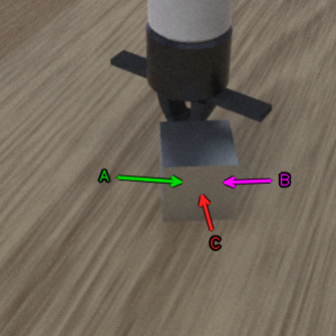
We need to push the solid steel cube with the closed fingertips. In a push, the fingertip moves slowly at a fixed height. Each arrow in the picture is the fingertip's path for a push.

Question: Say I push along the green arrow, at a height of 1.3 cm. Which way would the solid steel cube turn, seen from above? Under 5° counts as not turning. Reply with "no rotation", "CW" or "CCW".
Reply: no rotation

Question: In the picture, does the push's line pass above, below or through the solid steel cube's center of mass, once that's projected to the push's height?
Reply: Through it

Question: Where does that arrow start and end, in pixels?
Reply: From (118, 177) to (180, 181)
